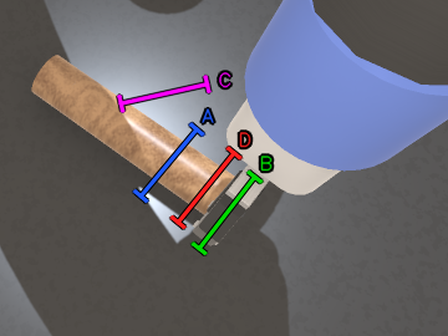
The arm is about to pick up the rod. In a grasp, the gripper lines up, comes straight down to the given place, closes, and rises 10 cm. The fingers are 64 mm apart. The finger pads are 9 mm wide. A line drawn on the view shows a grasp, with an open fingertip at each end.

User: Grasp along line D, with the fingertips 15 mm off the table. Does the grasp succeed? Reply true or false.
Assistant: true
